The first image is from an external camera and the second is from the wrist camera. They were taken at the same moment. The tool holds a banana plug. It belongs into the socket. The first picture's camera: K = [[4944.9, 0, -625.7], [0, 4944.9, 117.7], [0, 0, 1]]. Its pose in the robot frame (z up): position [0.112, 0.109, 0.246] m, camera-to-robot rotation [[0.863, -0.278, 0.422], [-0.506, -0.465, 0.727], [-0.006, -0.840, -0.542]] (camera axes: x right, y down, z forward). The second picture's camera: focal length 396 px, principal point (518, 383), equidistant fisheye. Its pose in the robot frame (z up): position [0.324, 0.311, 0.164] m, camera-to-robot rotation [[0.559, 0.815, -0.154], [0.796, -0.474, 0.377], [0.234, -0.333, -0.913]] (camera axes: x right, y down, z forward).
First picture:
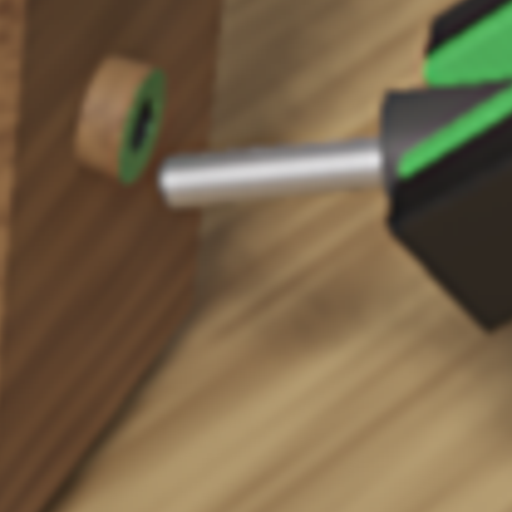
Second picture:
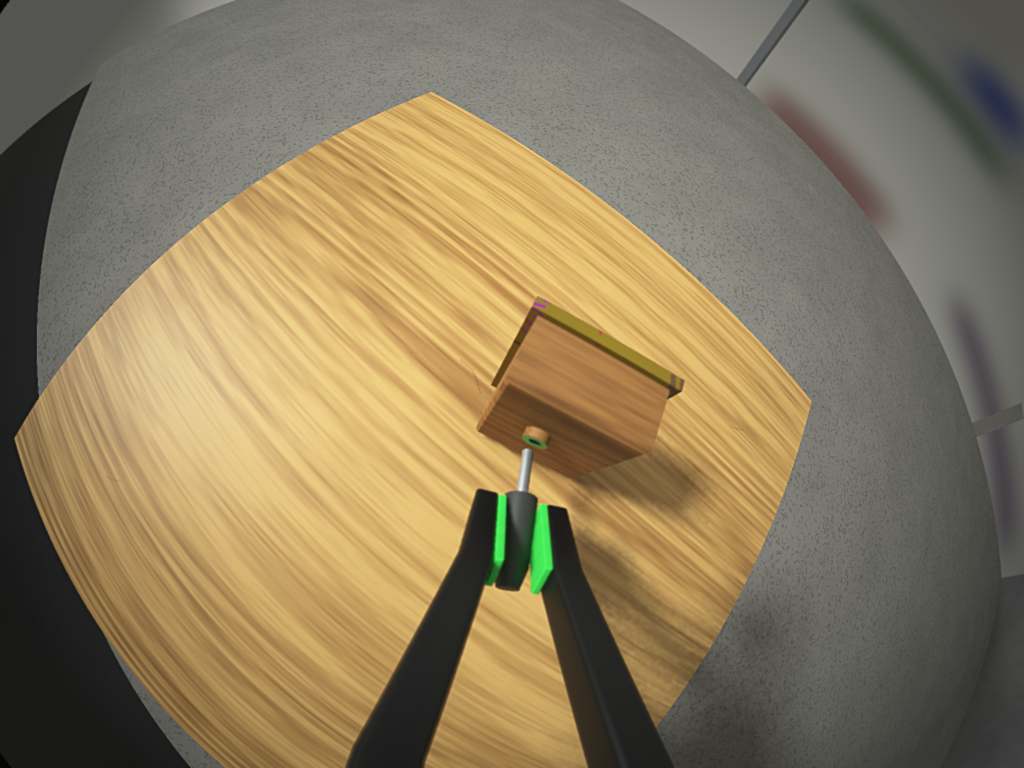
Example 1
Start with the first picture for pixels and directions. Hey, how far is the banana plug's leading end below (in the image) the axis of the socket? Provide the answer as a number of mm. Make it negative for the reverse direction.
3.8

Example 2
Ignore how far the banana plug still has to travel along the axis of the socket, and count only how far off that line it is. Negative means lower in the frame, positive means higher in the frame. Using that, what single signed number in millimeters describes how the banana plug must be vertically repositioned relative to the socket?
+3.8 mm

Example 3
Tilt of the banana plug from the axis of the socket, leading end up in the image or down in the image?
Down

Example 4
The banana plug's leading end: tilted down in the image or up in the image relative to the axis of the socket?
Down

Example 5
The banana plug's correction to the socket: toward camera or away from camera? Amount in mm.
Toward camera, 2.5 mm.
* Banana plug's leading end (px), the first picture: (164, 183)
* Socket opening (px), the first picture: (141, 125)
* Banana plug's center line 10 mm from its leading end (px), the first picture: (291, 171)
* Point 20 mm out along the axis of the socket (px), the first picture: (390, 195)
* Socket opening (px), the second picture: (534, 442)
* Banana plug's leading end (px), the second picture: (528, 450)
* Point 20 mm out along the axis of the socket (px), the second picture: (509, 495)
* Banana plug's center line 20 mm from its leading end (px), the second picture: (520, 503)
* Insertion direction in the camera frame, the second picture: [0.41, -0.82, 0.40]
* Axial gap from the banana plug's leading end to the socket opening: 2.3 mm
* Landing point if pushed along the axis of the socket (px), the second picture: (530, 444)
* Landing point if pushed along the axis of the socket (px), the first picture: (136, 175)
